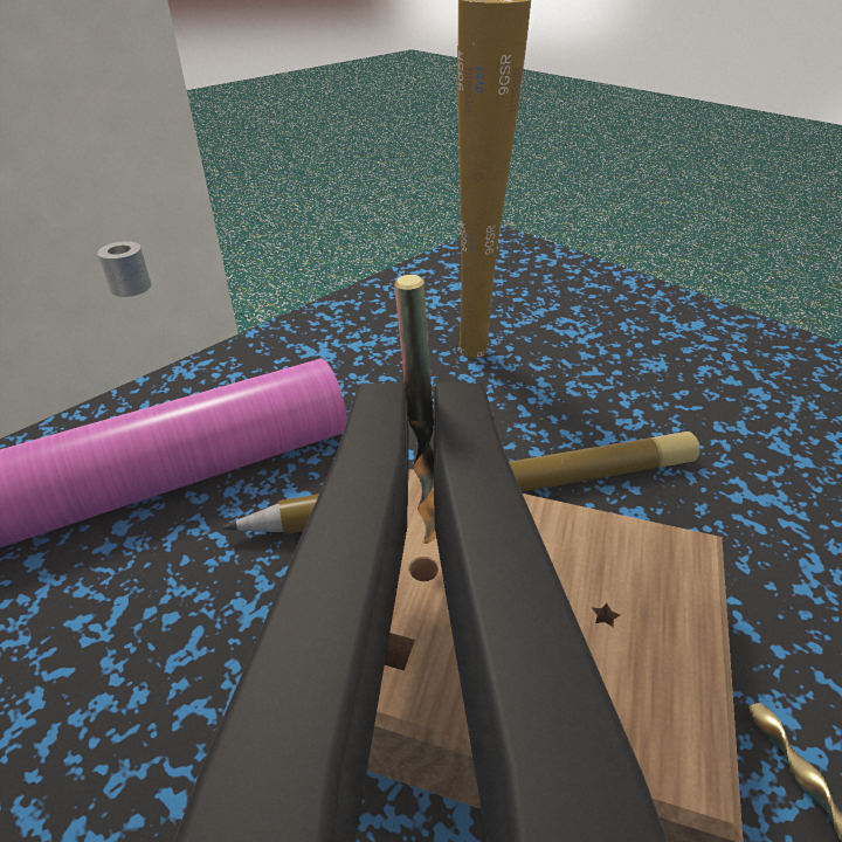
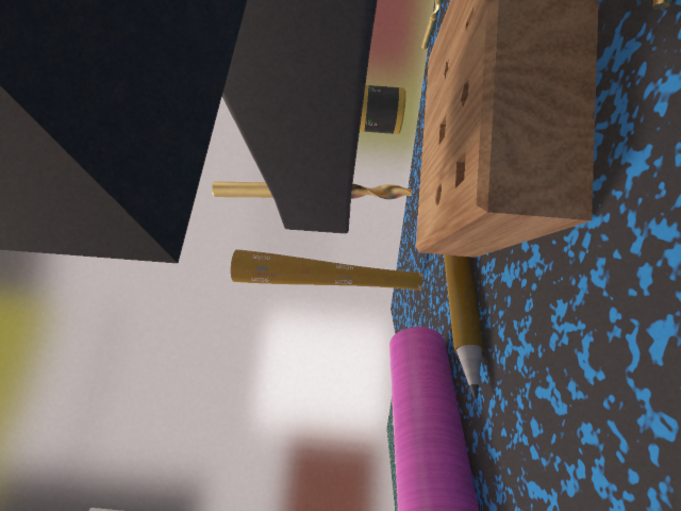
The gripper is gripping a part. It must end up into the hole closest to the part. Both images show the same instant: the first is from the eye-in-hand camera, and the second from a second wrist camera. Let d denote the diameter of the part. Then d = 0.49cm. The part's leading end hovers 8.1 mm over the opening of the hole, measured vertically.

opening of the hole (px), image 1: [423, 568]
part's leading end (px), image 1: [430, 537]
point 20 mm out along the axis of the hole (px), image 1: [424, 508]
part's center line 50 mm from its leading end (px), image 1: [414, 345]
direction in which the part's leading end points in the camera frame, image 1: [0.07, 0.78, 0.62]
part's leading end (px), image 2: [410, 192]
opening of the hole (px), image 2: [438, 194]
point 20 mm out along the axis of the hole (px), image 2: [373, 188]
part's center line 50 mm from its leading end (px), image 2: [252, 189]
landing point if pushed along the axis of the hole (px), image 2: [436, 194]
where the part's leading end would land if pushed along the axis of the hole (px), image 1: [430, 560]
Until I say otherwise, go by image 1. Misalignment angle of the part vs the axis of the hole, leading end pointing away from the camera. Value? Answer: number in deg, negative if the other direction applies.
-1
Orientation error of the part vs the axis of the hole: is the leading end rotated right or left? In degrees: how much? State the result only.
right, 4 degrees
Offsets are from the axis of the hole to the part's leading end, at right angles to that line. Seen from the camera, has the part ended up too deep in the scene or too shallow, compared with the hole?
Too deep
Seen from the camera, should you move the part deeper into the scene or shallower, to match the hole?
Shallower
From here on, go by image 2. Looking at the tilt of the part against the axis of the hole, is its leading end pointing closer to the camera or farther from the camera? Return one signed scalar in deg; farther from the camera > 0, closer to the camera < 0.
1
